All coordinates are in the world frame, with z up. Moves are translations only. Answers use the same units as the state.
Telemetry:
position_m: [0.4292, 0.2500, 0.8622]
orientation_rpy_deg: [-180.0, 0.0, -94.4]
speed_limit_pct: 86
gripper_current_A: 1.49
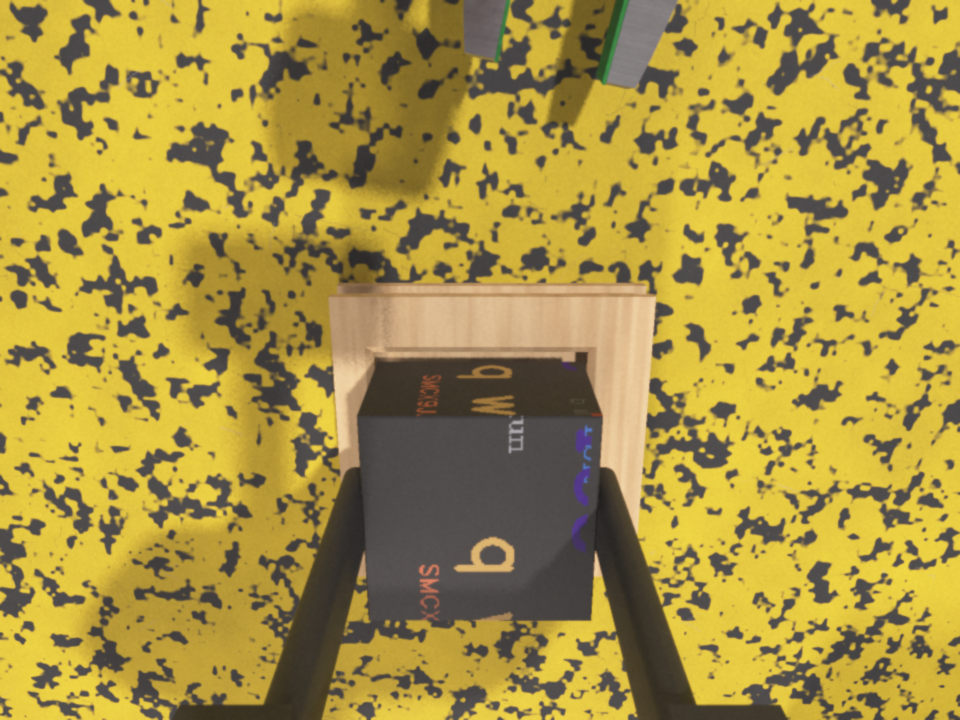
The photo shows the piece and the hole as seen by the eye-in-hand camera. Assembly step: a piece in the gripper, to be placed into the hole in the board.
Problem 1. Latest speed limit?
86%

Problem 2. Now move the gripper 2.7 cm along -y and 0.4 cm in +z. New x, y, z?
[0.4292, 0.2230, 0.8662]

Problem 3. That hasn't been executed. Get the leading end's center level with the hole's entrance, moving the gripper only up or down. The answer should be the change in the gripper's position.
[0.0000, 0.0000, -0.0047]
